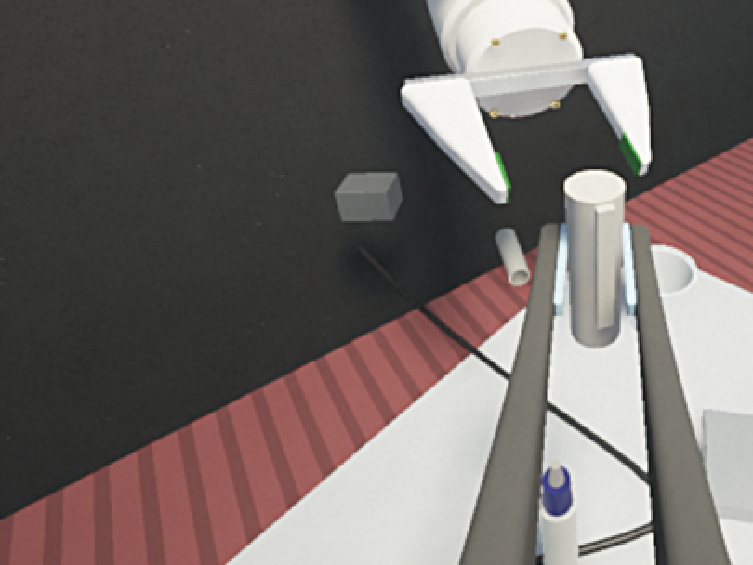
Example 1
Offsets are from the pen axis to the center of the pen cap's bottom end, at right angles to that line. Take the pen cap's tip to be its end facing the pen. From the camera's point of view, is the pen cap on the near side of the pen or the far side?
The far side.

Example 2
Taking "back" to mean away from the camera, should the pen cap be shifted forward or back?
forward

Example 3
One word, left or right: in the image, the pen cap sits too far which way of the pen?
right

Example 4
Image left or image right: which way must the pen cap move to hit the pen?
Image left

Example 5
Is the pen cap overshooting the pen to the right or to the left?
right
